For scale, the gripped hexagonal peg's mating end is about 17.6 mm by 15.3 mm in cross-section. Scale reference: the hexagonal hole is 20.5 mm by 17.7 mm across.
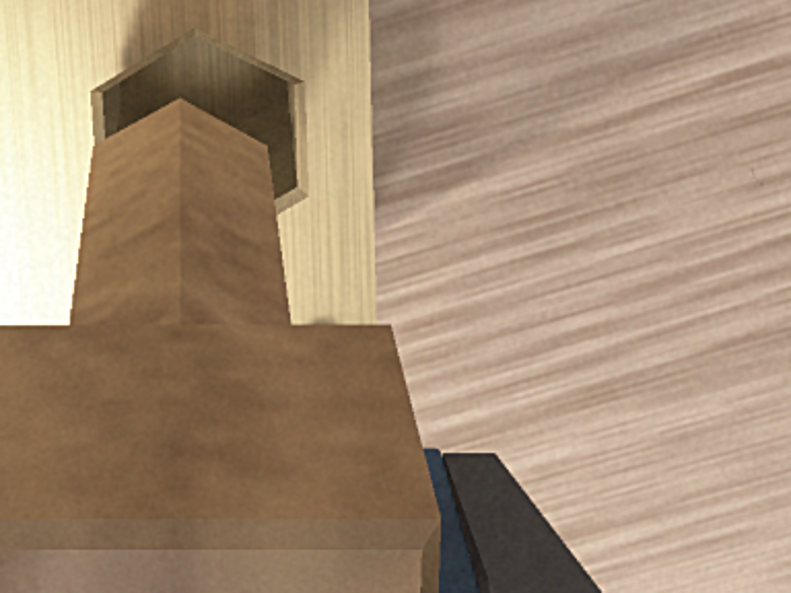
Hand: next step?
Swing the gripped hexagonal peg's tail end 3° to the far side, pivoting on its tip. Turn it 3° counterclockwise, as seen from its tail end. Move the gripped hexagonal peg 2 mm right and 1 mm to the near side. Then push it straight in.
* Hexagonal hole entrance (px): (200, 144)
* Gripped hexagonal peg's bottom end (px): (180, 193)
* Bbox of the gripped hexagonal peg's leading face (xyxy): [92, 104, 267, 281]

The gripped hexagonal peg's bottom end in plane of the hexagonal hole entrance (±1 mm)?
No
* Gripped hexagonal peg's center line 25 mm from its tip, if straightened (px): (174, 331)
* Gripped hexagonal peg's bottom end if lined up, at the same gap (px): (199, 183)
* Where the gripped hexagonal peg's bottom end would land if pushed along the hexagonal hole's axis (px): (181, 153)
